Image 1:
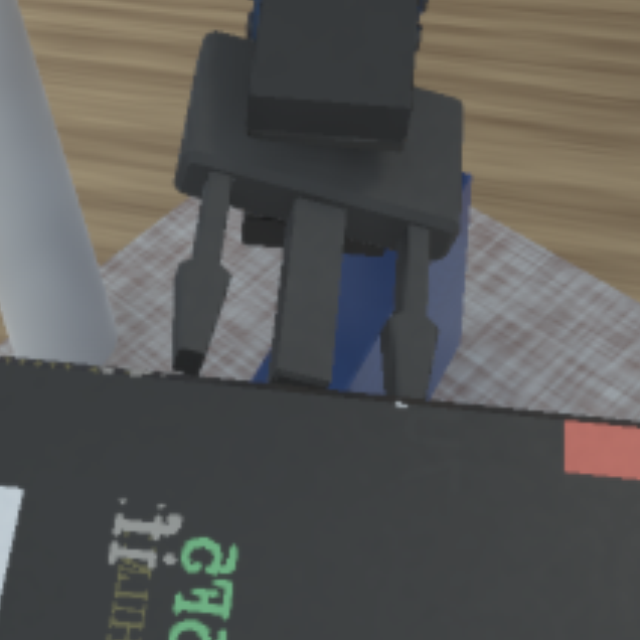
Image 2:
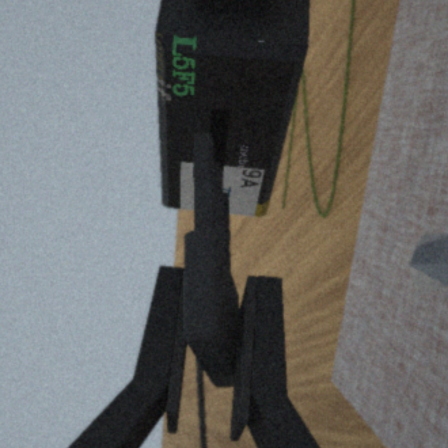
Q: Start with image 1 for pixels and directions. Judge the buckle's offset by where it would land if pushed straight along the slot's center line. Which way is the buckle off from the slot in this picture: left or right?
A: left
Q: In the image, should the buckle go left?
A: No
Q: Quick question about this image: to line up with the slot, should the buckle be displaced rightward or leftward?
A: It should be displaced rightward.
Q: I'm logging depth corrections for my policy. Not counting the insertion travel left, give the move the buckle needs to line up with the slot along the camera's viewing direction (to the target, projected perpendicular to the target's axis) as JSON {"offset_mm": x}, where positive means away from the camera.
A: {"offset_mm": 0.6}
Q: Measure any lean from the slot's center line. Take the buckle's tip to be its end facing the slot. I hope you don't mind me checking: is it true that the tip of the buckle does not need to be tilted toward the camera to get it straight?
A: Yes
